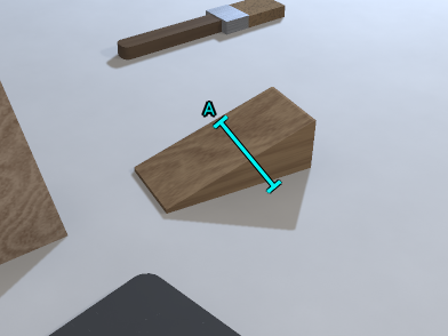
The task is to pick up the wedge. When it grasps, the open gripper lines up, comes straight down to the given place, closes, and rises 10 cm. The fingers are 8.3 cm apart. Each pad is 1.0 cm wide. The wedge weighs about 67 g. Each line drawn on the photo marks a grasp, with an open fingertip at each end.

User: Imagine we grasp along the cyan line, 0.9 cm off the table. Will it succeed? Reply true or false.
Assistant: true
